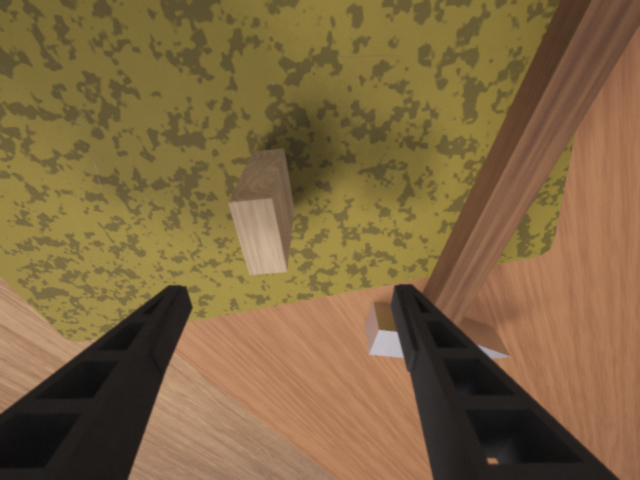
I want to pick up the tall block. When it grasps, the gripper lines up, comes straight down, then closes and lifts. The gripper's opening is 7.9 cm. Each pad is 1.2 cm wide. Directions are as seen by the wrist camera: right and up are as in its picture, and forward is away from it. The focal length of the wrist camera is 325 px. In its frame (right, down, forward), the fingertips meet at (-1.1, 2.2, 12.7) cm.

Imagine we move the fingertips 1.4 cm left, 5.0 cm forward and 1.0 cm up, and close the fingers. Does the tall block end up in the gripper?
No

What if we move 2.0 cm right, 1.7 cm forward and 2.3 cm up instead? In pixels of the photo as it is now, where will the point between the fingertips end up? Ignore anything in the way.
(339, 237)

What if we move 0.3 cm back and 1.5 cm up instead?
(290, 257)

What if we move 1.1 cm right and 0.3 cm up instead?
(320, 287)
